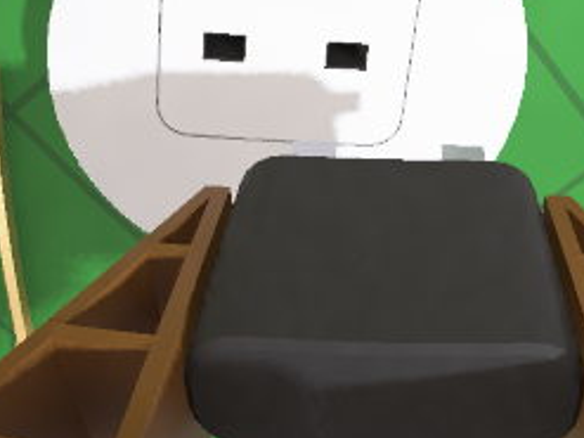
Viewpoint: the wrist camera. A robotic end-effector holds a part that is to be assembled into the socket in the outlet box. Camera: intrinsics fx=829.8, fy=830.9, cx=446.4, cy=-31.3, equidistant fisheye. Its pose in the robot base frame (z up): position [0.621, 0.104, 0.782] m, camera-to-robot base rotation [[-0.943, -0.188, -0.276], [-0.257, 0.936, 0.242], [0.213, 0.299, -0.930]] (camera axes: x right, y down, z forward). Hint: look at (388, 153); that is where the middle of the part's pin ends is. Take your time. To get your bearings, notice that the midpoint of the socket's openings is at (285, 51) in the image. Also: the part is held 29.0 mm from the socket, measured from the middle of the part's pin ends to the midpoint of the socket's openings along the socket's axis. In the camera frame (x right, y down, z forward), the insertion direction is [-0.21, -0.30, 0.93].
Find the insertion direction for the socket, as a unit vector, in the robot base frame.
[0.00, 0.00, -1.00]

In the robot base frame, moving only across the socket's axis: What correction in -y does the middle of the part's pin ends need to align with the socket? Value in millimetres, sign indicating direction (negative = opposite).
1.7

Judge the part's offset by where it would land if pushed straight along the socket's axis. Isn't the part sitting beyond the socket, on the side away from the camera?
Yes

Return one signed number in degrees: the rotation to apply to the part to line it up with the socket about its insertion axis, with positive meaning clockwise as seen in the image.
6

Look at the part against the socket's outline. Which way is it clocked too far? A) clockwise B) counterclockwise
B

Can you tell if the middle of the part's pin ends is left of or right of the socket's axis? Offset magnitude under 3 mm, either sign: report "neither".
Right

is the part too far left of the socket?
no
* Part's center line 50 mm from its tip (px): (384, 393)
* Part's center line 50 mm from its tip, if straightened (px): (465, 393)
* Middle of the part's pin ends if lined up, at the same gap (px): (293, 129)
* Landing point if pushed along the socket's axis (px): (364, 74)
